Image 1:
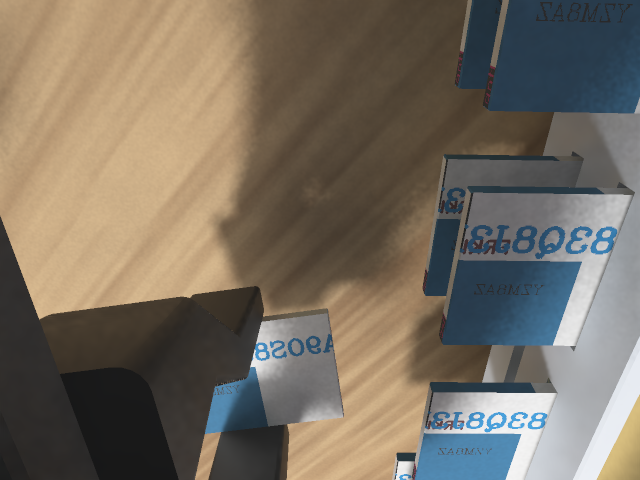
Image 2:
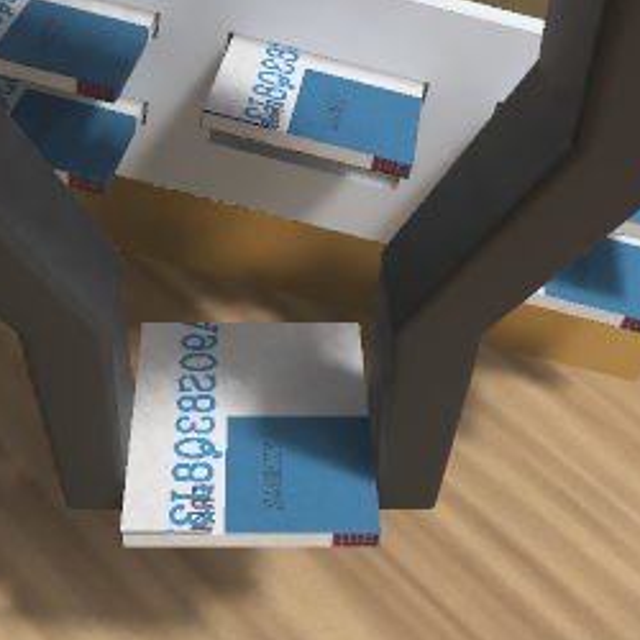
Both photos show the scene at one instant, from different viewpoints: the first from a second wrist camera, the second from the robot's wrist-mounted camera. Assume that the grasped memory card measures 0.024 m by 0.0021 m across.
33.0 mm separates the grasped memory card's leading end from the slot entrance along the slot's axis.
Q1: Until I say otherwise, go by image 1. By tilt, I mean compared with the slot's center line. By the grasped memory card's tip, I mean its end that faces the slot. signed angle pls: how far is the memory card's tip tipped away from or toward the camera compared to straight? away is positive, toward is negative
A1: -6°

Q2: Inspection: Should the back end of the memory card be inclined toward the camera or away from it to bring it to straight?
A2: The back end should be inclined 6° toward the camera.

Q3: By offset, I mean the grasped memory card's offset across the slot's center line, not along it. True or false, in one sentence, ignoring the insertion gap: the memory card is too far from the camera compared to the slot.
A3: True, it is too far from the camera.

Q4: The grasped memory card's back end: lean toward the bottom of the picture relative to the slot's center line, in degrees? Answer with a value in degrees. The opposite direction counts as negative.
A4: 7

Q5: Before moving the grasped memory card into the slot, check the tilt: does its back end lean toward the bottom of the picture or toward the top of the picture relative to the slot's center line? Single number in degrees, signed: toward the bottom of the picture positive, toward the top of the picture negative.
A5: 7

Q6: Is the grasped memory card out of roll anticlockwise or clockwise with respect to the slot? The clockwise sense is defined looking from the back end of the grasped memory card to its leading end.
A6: Anticlockwise
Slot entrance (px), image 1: [507, 385]
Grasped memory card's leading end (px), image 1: [336, 364]
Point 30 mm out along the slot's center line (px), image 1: [352, 384]
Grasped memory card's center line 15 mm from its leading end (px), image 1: [261, 373]
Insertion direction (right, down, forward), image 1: [1.00, 0.01, 0.02]
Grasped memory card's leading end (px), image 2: [250, 329]
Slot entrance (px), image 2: [305, 155]
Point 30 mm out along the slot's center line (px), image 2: [270, 286]
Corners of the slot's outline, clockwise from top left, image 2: [212, 119], [402, 168], [395, 190], [208, 142]
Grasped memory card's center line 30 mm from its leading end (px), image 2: [250, 524]
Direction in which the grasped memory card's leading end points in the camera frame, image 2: [0.00, -0.70, 0.71]
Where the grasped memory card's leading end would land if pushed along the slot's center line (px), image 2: [291, 181]
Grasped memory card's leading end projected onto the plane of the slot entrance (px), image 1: [501, 365]

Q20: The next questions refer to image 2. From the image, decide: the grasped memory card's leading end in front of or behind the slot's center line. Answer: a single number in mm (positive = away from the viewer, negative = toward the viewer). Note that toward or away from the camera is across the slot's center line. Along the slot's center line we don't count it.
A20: 4.2

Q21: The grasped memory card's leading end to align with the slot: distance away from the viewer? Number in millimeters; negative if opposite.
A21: -4.2
